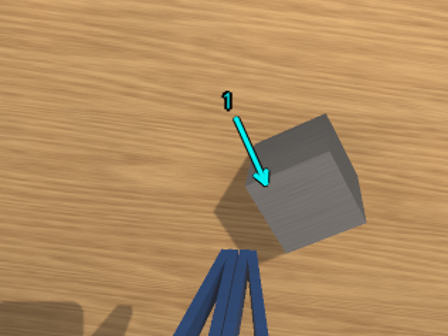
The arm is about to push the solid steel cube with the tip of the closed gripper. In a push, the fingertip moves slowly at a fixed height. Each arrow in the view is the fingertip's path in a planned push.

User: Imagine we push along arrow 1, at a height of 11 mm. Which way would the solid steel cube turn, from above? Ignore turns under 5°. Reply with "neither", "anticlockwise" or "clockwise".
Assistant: anticlockwise
